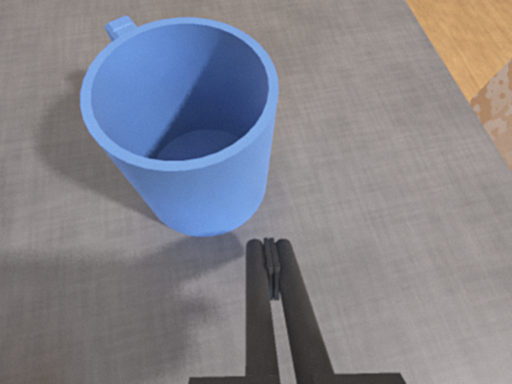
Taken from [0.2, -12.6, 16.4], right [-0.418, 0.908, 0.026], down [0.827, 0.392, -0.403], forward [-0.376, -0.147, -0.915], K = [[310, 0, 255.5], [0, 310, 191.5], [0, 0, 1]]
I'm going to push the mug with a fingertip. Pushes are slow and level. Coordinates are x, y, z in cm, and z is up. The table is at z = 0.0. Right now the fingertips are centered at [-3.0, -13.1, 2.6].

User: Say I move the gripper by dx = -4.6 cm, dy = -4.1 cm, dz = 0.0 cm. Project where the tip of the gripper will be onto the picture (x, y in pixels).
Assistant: [232, 140]

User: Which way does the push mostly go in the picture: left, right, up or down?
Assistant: up

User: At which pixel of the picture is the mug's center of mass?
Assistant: [191, 140]

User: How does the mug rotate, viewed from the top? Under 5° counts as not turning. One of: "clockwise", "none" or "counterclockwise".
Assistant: counterclockwise

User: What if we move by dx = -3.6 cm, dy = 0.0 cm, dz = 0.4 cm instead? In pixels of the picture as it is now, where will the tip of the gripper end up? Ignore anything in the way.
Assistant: [299, 182]

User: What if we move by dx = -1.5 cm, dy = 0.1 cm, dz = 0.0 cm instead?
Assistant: [283, 223]

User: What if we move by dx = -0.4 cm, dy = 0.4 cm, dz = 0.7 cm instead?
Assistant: [280, 243]

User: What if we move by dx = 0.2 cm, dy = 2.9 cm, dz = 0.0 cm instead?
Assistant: [328, 283]
